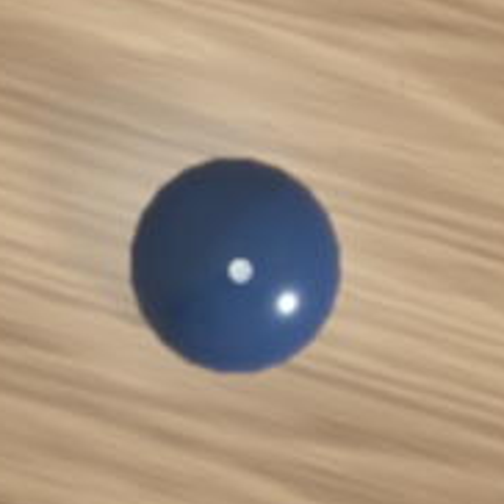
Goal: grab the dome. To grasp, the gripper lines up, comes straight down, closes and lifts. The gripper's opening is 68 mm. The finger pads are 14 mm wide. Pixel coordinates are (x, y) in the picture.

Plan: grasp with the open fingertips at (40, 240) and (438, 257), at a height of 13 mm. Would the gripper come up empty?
Yes
